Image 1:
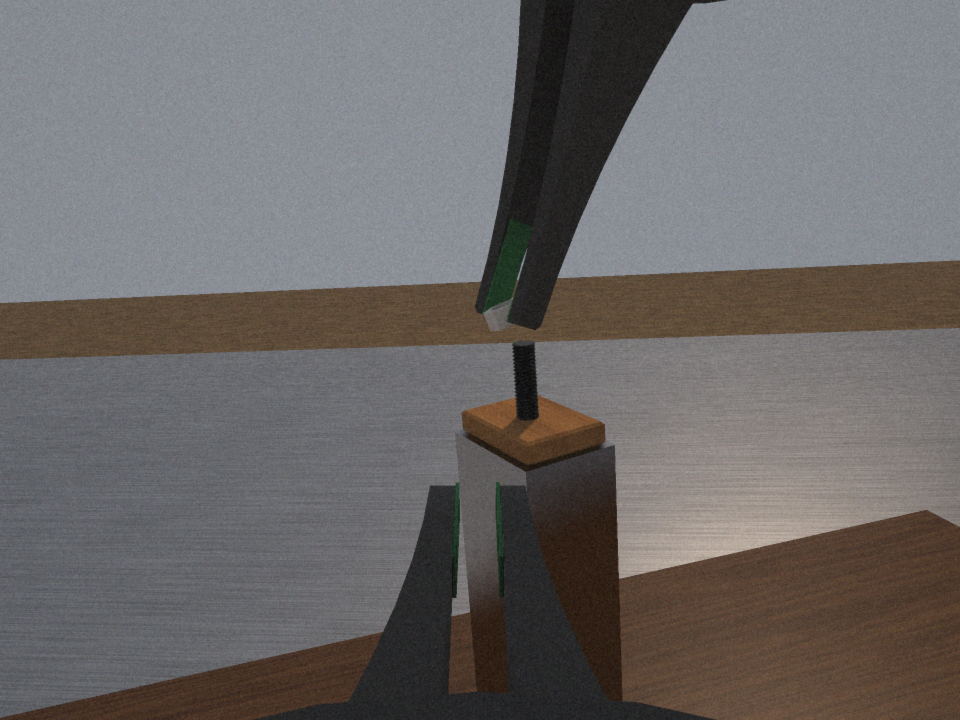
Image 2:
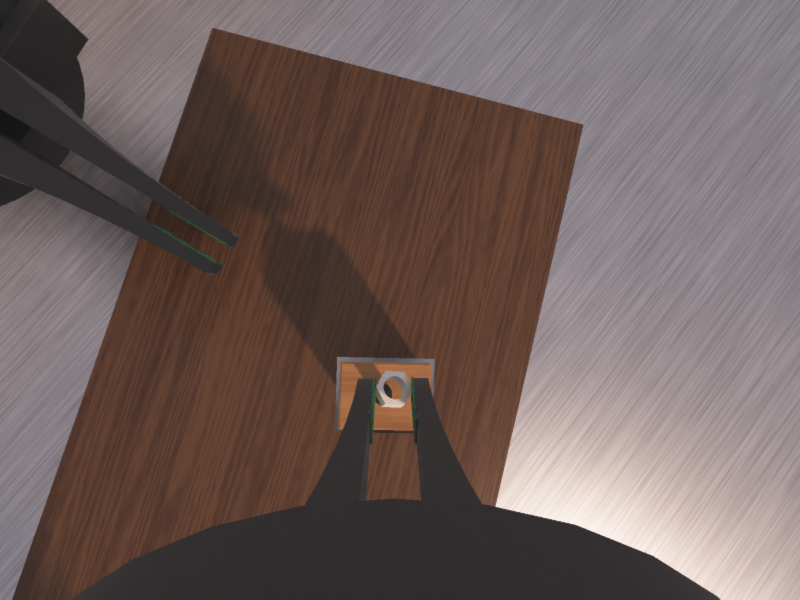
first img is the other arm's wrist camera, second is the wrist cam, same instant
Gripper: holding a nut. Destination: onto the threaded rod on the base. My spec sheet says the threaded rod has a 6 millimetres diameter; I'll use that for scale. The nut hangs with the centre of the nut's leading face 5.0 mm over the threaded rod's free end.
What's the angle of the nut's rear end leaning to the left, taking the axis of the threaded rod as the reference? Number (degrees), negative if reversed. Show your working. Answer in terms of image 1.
Leading end at (511, 323)
10 mm back along its center line: (495, 286)
If it were straight, that would be at (508, 284)
The difference has a component of 13.0 px to the left
At about 4.02 px/mm, that's 13.0 / 4.02 = 3.2 mm
Its rear end leans asin(3.2 / 10) = 19° that way, so its leading end points to the right
Answer: 19

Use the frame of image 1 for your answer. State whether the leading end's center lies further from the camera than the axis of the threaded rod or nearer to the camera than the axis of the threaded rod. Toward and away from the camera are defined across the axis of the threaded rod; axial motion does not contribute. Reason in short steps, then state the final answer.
Leading end at (511, 323), threaded rod at (523, 343)
Gap along the axis ≈ 5.0 mm
Pushed straight on, it lands at (512, 342)
Its miss has a component of 1.3 px further from the camera
Scale that way ≈ 0.98 px/mm
Offset = 1.3 / 0.98 = 1.3 mm
Answer: Further

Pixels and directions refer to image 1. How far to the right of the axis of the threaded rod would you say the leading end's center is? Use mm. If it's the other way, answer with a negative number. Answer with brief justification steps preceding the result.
Leading end at (511, 323), threaded rod at (523, 343)
Gap along the axis ≈ 5.0 mm
Pushed straight on, it lands at (512, 342)
Its miss has a component of 10.9 px to the left
Scale that way ≈ 3.96 px/mm
Offset = 10.9 / 3.96 = 2.8 mm
Answer: -2.8
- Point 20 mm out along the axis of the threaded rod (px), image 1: (518, 264)
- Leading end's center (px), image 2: (391, 391)
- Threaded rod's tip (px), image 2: (382, 395)
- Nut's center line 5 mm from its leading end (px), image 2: (394, 387)
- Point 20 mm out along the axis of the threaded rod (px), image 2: (381, 400)
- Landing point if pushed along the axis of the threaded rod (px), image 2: (391, 390)
